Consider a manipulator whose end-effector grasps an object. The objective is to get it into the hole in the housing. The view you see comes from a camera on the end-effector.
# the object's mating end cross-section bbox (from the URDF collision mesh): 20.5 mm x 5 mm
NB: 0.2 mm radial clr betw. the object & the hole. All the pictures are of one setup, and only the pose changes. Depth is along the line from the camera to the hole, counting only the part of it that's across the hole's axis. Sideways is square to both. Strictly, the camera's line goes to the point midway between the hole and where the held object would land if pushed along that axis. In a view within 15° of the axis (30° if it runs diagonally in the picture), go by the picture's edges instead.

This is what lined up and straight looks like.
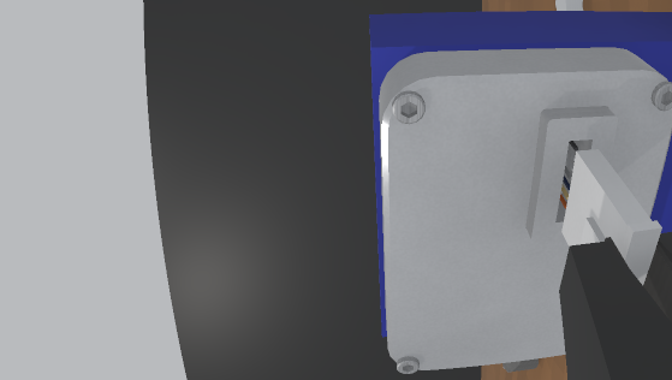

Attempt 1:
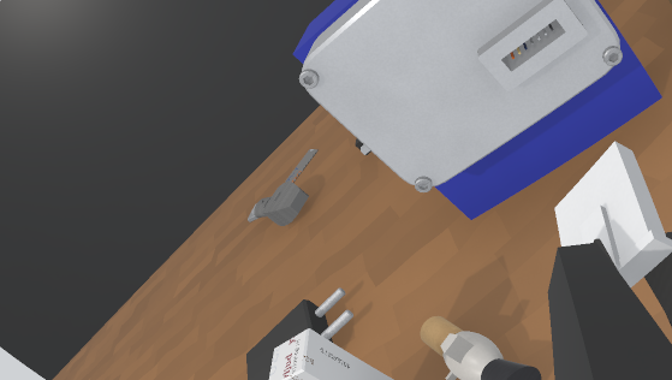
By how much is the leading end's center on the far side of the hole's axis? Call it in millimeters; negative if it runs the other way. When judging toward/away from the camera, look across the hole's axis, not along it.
4
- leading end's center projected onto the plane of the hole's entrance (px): [544, 53]
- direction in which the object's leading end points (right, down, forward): [0.13, -0.52, 0.85]

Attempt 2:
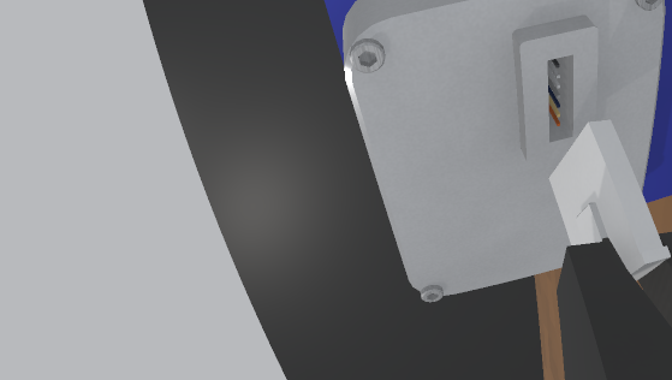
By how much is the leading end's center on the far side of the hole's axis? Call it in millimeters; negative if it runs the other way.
5
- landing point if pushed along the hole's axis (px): [561, 121]
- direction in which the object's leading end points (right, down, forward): [-0.15, -0.79, 0.59]

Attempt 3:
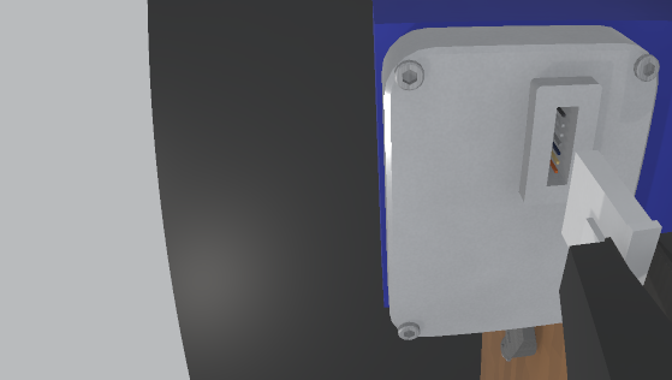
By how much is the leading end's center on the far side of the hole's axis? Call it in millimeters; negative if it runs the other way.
1
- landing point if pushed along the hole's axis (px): [556, 157]
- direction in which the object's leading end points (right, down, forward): [-0.03, -0.39, 0.92]

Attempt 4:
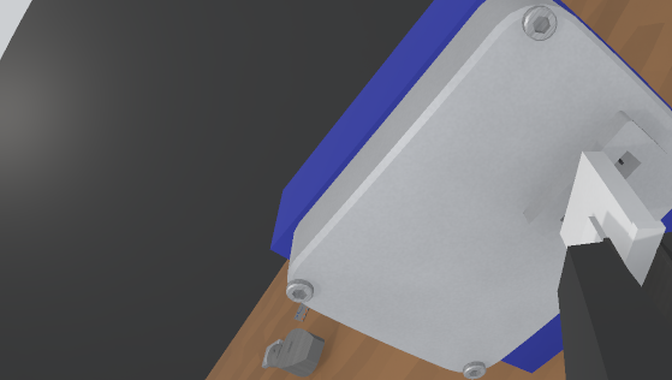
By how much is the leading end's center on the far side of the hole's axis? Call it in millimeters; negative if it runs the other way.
-3
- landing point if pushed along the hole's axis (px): [580, 192]
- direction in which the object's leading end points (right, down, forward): [0.00, -0.38, 0.92]

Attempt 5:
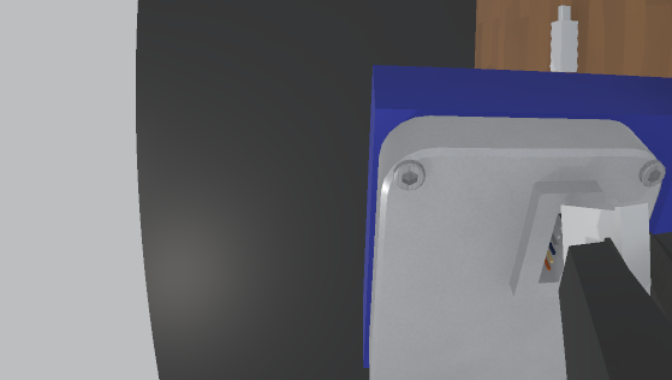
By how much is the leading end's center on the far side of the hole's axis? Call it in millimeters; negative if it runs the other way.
-4
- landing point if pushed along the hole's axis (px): [564, 232]
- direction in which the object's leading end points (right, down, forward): [-0.04, 0.15, 0.99]
